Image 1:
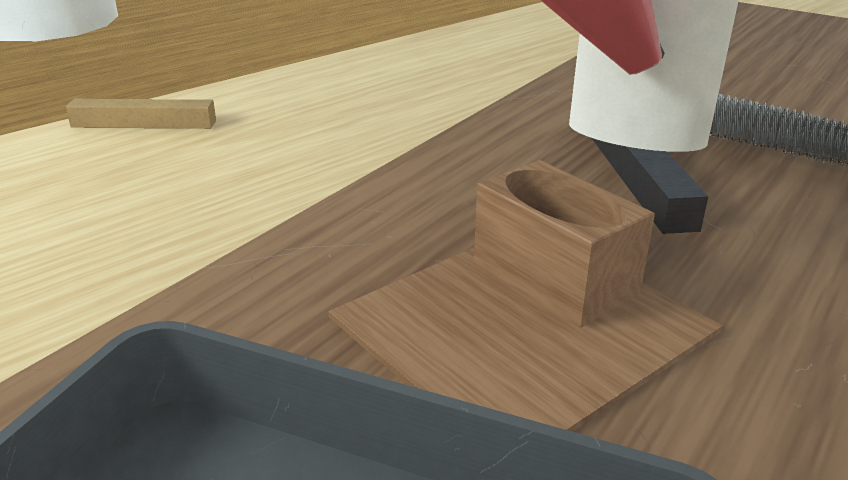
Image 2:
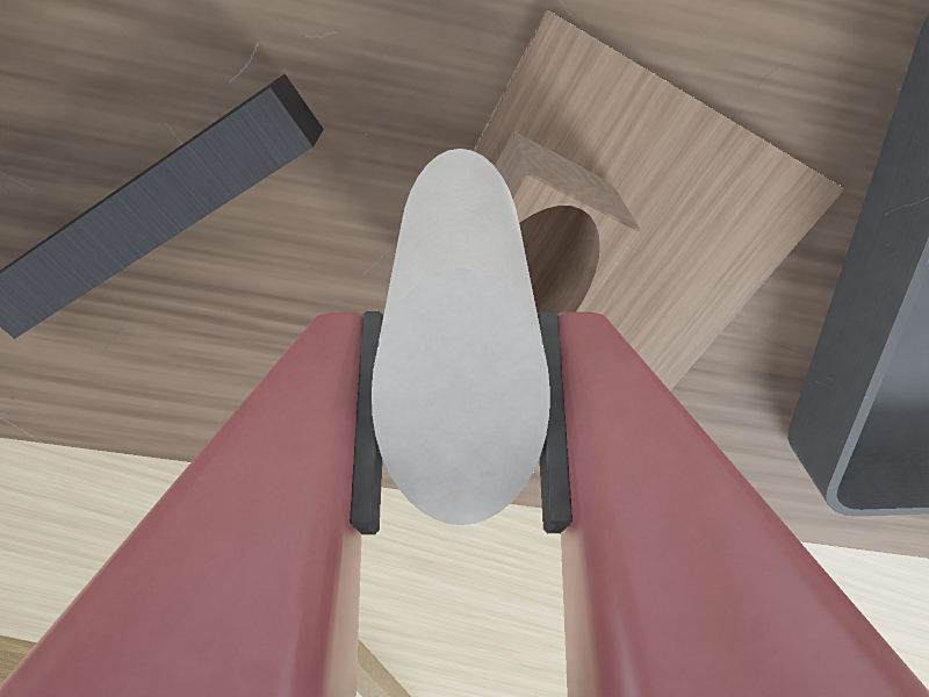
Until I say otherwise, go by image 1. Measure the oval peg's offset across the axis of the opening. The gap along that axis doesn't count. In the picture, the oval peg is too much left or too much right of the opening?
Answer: Too much right

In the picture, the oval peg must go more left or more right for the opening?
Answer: More left

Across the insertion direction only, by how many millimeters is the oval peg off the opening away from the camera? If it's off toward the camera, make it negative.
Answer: +10.2 mm

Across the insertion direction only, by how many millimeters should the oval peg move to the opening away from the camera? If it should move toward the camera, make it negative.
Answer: -10.2 mm

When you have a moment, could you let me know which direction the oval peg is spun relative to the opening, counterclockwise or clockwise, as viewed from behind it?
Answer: Counterclockwise

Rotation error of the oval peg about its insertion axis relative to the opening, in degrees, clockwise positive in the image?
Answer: -27
